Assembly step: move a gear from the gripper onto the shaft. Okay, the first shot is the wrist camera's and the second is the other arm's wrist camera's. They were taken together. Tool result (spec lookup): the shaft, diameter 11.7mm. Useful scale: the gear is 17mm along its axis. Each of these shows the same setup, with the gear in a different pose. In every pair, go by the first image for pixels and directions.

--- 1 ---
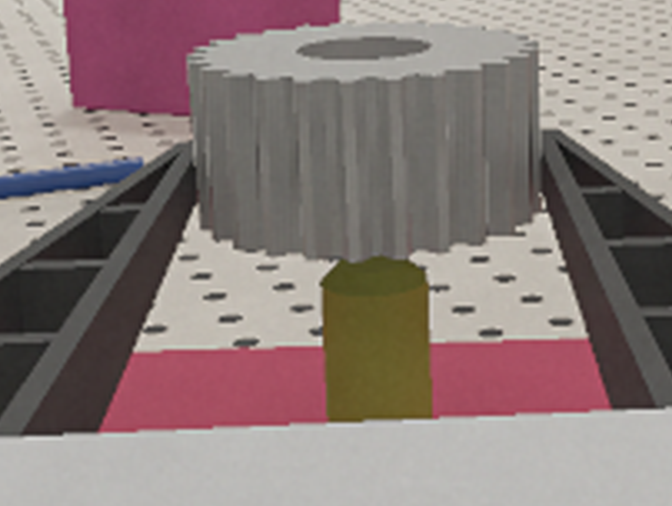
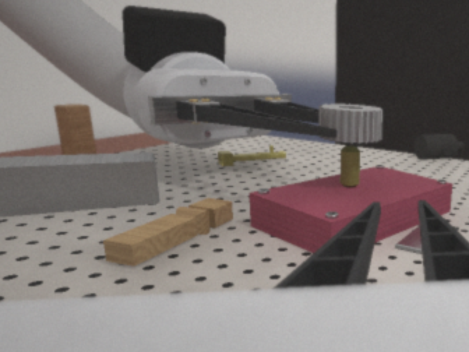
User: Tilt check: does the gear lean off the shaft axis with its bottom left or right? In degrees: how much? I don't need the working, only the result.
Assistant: 0°

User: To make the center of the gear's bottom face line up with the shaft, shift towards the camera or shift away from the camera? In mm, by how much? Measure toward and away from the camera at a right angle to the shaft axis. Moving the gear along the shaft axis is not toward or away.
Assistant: 0 mm
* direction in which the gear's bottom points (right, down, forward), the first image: [0.03, 0.97, 0.23]

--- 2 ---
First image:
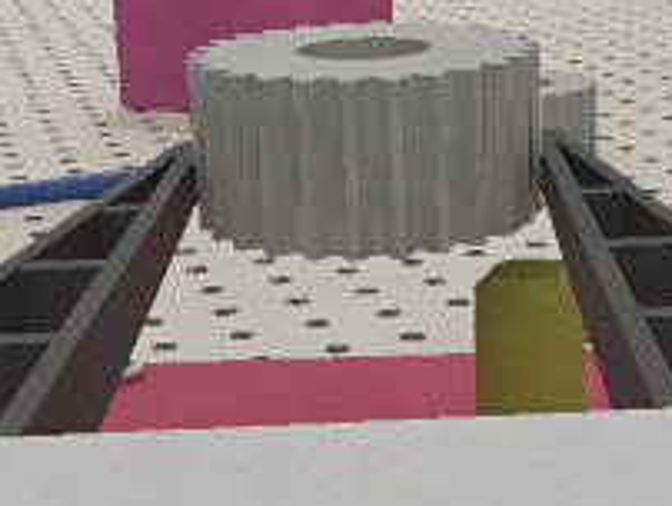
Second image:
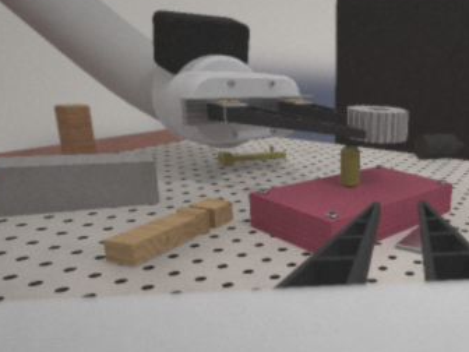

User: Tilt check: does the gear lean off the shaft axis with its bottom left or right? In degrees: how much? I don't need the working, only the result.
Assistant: 0°

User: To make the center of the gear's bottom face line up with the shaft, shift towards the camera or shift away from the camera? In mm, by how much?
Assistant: 7 mm towards
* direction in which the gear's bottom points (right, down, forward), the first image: [0.03, 0.97, 0.23]
